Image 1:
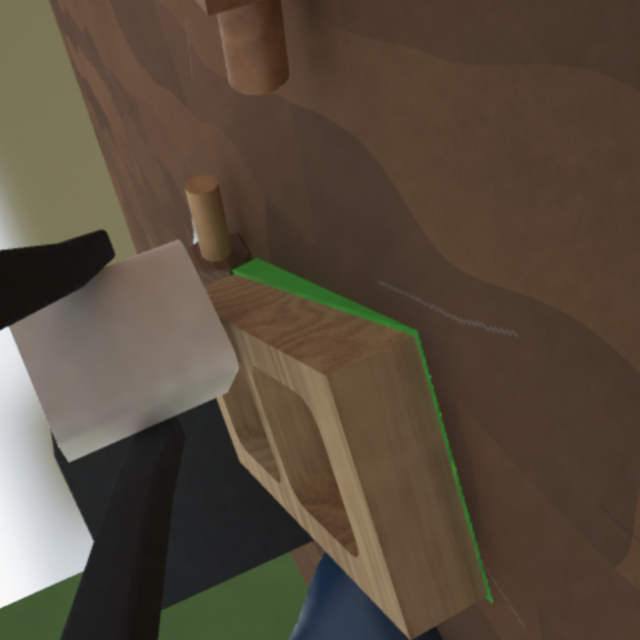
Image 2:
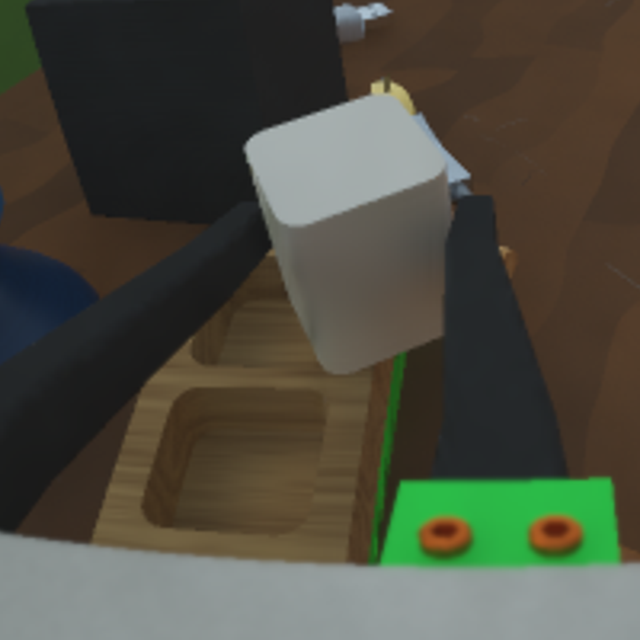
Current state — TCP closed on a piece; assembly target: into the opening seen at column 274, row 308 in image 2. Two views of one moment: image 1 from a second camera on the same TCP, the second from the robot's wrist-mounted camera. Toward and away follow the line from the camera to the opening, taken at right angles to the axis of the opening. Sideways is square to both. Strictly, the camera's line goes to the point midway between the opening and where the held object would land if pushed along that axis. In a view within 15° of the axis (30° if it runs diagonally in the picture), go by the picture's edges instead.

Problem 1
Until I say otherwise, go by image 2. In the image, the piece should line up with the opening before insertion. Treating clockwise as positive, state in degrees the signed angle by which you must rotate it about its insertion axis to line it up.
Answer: +29°
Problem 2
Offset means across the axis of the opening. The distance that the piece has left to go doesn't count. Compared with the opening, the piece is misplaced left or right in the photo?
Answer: Right
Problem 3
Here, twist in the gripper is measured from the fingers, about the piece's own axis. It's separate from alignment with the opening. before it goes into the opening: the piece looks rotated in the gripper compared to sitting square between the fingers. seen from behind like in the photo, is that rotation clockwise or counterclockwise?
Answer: counterclockwise
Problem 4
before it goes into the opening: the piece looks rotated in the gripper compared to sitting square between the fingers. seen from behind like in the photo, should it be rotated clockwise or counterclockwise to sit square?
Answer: clockwise
